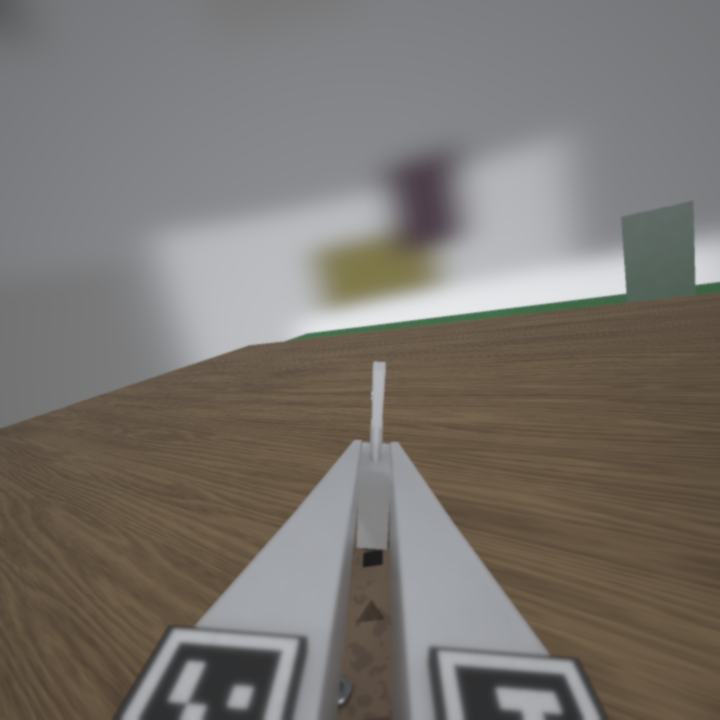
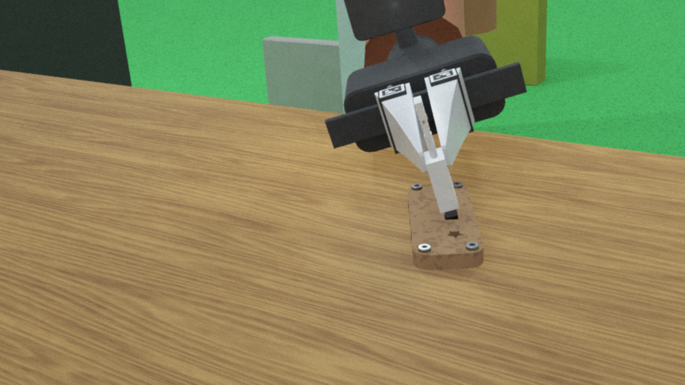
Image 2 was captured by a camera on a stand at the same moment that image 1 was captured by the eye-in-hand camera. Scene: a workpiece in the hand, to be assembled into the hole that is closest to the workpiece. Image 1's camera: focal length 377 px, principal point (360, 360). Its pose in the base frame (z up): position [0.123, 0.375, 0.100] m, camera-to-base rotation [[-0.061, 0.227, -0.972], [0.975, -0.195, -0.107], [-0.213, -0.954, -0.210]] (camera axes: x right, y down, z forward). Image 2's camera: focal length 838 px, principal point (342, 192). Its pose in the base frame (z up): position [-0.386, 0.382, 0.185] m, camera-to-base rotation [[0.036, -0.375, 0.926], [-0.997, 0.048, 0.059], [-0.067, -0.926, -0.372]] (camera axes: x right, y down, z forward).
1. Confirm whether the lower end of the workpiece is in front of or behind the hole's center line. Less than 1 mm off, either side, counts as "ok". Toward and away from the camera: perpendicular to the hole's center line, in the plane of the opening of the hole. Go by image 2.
In front

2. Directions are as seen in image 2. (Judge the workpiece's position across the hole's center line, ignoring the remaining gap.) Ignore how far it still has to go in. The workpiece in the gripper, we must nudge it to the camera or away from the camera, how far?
Away from the camera, 3.3 mm.

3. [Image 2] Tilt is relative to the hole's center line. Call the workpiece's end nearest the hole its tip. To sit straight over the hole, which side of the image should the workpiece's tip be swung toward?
Left
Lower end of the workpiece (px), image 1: (371, 544)
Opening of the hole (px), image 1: (372, 558)
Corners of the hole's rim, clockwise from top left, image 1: (363, 552), (383, 549), (383, 564), (362, 567)
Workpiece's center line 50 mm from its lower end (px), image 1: (377, 407)
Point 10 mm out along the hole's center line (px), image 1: (366, 533)
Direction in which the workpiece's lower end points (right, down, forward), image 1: [-0.03, 0.97, 0.24]
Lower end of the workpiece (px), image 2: (451, 214)
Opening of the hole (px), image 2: (451, 216)
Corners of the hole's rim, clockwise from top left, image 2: (444, 214), (457, 213), (458, 219), (445, 219)
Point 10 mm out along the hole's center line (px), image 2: (450, 199)
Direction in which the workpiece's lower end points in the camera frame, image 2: [0.31, 0.89, 0.34]
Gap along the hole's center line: 2.9 mm
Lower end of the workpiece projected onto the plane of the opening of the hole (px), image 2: (451, 219)
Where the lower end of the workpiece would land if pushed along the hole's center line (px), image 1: (373, 551)
